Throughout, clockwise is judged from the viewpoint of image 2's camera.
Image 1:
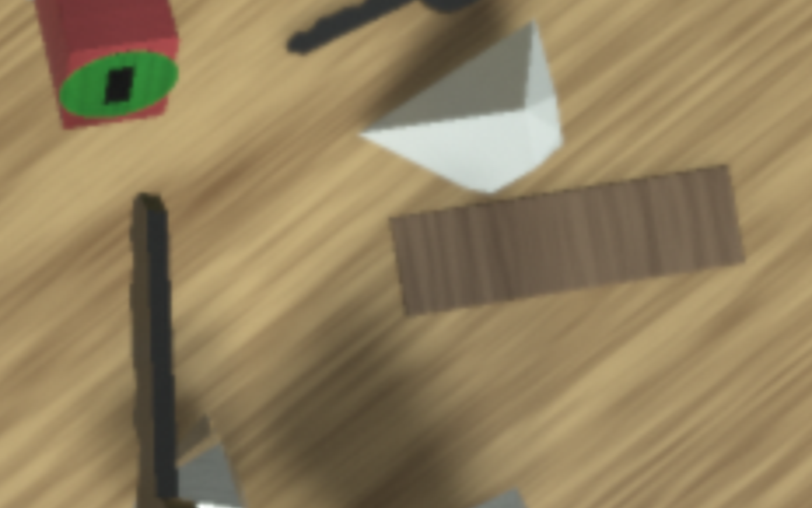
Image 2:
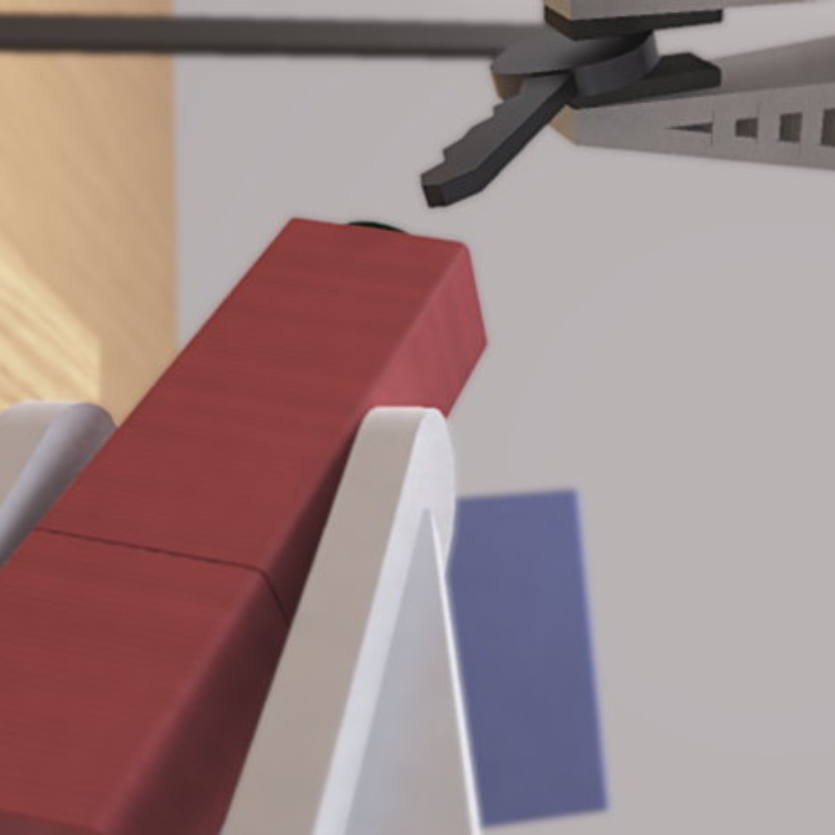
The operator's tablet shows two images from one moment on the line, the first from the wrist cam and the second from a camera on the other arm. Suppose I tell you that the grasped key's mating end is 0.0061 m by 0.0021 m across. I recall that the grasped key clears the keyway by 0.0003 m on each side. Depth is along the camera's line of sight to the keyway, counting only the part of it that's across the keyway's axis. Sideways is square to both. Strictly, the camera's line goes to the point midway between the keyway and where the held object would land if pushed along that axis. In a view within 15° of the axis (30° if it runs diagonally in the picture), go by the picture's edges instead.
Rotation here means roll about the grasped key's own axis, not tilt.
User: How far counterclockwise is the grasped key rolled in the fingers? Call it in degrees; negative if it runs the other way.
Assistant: 13

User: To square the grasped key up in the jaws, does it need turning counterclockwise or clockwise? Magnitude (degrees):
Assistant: Clockwise, 13°
